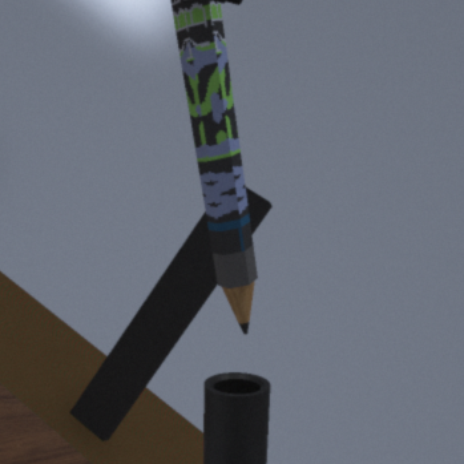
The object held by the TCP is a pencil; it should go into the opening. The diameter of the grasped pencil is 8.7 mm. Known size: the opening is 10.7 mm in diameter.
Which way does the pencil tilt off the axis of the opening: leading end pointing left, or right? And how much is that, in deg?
10° right
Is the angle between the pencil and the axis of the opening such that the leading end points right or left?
right
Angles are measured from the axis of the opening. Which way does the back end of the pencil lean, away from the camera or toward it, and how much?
Toward the camera, 5 degrees.
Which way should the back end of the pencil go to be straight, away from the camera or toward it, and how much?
Away from the camera, 5 degrees.
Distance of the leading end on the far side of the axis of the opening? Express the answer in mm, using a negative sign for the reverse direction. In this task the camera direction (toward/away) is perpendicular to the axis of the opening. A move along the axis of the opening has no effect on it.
+3.5
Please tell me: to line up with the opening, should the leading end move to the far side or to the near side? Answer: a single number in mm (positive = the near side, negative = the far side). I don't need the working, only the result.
+3.5
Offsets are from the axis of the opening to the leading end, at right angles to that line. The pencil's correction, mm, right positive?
-1.6 mm
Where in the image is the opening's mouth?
(236, 383)
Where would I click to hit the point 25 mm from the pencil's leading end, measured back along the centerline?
(229, 224)
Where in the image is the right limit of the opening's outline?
(260, 384)
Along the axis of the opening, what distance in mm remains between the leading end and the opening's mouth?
10.8 mm
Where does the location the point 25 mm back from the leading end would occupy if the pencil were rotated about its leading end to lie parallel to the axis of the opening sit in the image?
(249, 220)
